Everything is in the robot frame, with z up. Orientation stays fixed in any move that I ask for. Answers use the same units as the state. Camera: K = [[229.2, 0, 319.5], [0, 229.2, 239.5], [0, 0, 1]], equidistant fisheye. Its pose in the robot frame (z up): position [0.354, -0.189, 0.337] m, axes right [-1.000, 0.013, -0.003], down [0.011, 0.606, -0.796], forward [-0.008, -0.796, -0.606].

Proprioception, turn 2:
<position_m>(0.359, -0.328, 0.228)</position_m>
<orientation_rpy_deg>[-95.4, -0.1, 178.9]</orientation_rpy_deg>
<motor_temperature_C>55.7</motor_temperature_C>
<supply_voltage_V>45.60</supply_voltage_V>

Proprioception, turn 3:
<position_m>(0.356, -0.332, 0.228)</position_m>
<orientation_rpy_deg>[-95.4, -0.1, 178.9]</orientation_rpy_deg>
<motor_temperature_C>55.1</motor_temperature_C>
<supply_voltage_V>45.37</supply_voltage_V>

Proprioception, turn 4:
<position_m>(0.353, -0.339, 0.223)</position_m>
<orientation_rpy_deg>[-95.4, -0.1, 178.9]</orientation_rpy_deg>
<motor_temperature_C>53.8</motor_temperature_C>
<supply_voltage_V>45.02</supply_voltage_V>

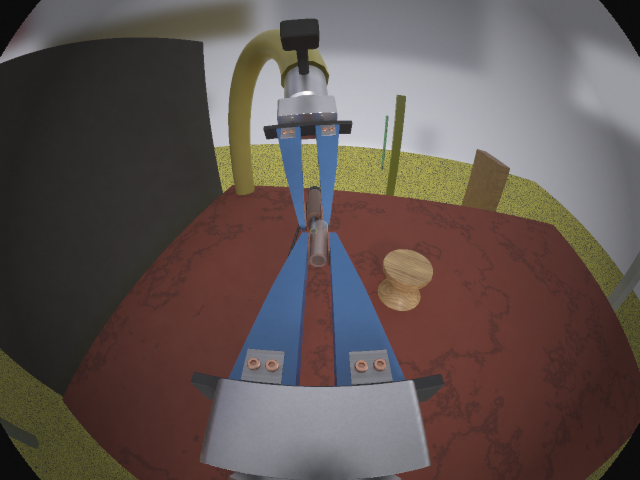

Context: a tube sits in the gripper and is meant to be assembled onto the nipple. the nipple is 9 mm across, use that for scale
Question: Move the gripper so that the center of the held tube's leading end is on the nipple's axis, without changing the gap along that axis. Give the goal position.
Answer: (0.359, -0.338, 0.213)
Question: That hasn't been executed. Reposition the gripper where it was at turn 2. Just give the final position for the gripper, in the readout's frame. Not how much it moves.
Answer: (0.359, -0.328, 0.228)
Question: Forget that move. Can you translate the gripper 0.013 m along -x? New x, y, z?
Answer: (0.340, -0.339, 0.223)
